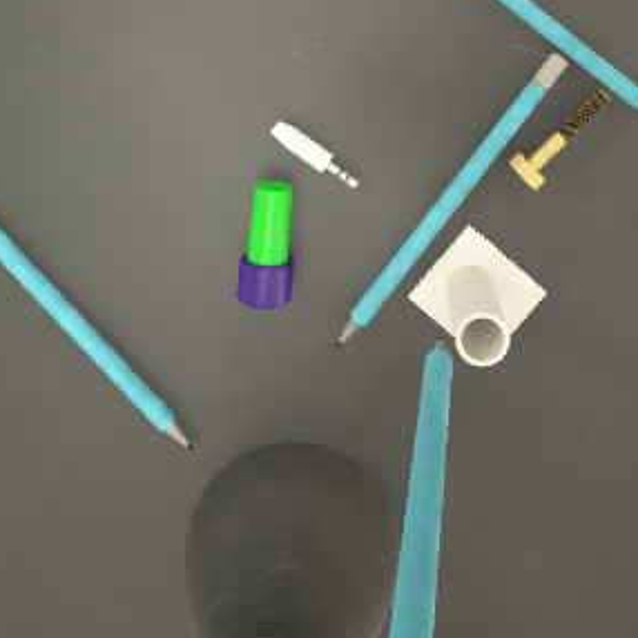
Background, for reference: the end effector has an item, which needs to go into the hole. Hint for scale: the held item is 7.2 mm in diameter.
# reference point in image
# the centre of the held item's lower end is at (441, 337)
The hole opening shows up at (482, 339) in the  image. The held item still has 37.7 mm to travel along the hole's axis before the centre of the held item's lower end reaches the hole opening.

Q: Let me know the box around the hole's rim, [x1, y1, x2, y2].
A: [461, 317, 504, 361]

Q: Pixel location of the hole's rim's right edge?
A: (503, 335)

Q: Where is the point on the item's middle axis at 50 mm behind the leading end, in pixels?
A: (431, 439)

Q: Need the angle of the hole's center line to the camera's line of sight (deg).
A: 25°

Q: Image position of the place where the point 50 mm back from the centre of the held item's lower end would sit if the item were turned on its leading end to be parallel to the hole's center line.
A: (454, 434)

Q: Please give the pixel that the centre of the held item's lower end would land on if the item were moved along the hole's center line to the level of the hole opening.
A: (434, 286)

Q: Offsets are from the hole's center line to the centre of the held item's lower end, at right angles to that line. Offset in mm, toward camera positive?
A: 20.4 mm

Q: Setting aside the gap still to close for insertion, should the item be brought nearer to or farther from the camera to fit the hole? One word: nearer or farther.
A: farther
